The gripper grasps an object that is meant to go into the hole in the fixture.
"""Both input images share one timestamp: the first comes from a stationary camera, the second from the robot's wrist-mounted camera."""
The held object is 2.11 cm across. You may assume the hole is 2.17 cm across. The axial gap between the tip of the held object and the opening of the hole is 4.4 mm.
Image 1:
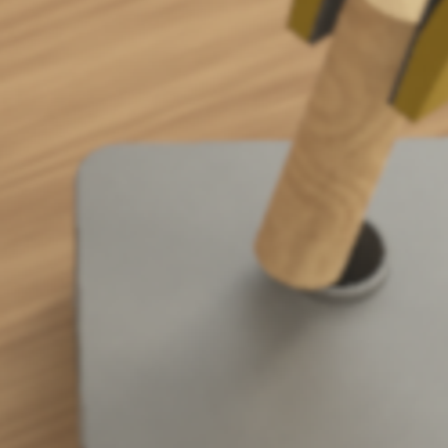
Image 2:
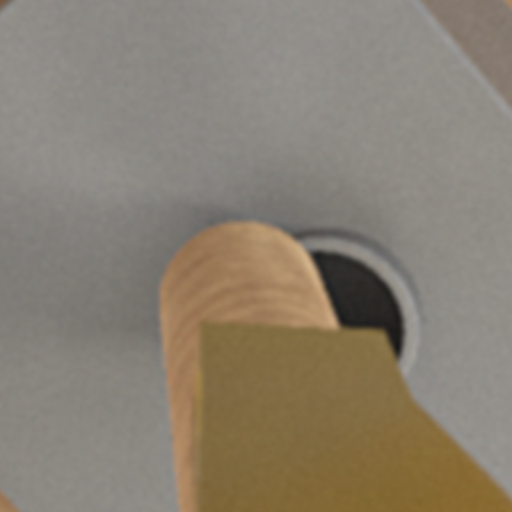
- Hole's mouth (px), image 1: (339, 249)
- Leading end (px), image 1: (297, 255)
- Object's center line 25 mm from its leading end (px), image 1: (329, 176)
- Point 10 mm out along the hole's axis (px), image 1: (343, 225)
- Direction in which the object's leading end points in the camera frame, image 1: [-0.22, 0.68, 0.70]
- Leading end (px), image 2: (239, 299)
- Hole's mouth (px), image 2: (323, 328)
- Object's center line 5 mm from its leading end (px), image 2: (242, 311)
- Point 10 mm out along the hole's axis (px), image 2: (307, 354)
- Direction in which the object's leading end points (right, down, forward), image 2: [0.02, -0.38, 0.93]
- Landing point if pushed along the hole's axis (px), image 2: (247, 289)
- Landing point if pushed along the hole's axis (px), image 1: (295, 266)
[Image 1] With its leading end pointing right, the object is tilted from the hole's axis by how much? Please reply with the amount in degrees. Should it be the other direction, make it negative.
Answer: -10
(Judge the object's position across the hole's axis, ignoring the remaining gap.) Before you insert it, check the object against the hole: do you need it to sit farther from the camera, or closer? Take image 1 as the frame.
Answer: Farther
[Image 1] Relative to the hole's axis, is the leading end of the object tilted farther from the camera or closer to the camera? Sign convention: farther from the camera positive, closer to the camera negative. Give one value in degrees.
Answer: -15
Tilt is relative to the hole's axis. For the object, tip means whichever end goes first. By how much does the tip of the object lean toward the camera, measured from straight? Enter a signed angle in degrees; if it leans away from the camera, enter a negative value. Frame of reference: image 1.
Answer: 15°
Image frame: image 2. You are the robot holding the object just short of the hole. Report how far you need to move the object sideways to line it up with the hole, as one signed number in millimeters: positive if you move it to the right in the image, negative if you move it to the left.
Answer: +10.4 mm
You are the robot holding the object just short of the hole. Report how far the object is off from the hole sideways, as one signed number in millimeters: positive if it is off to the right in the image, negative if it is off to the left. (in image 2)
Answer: -10.4 mm
